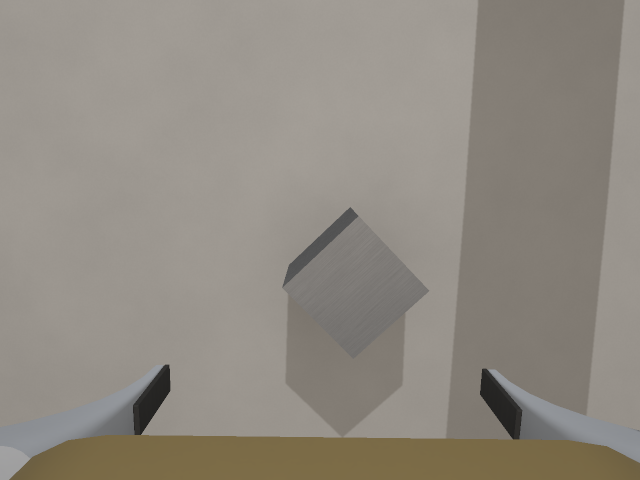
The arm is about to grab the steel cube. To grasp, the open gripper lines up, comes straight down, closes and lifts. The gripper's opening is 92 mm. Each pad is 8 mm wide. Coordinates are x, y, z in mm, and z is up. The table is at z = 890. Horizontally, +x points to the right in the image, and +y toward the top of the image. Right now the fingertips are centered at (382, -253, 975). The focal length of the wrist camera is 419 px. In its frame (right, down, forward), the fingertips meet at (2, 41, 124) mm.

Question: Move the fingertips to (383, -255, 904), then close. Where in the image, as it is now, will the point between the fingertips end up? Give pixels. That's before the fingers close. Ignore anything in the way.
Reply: (323, 309)

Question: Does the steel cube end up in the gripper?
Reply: No.

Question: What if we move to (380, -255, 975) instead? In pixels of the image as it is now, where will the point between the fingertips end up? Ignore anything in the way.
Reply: (317, 386)
